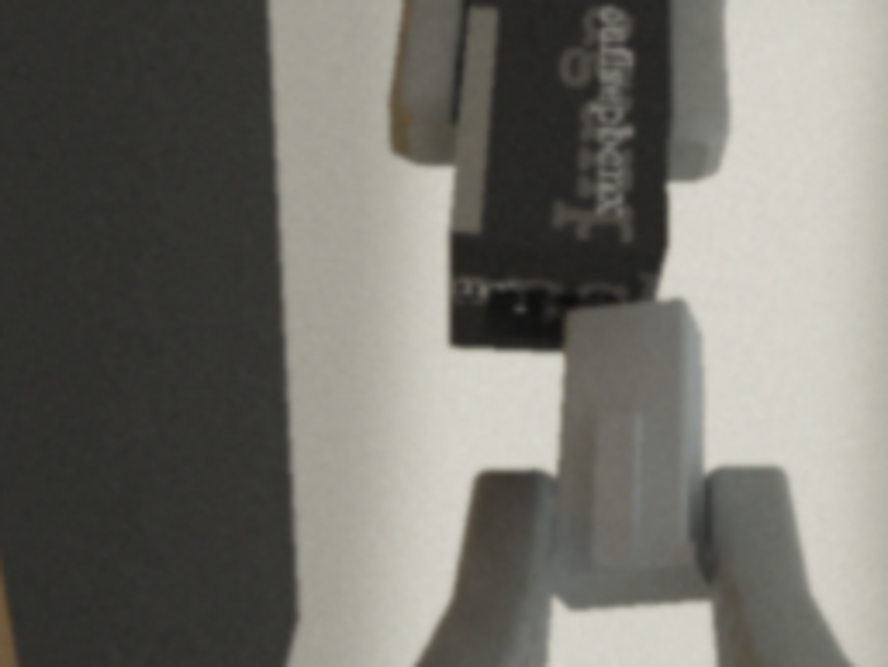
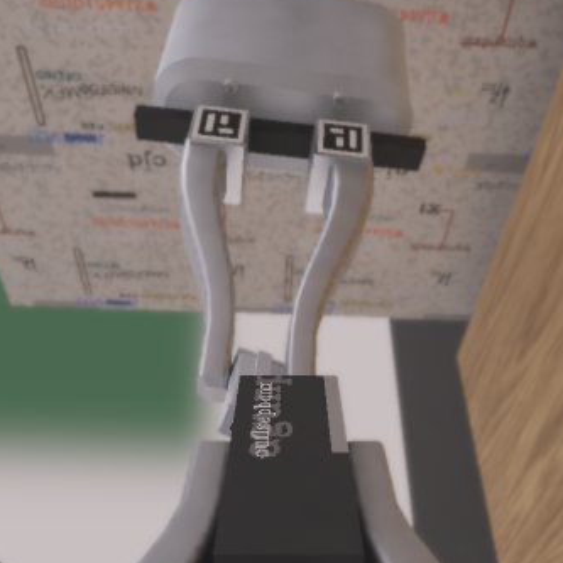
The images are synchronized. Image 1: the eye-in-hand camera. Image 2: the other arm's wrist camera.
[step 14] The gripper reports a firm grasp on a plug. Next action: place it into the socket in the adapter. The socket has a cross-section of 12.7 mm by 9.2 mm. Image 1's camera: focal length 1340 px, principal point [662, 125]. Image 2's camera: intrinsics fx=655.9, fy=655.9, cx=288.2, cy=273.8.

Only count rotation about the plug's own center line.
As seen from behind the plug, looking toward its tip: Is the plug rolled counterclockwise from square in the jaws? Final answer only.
yes
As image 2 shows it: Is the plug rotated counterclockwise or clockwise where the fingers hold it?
clockwise
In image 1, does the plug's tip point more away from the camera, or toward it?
away
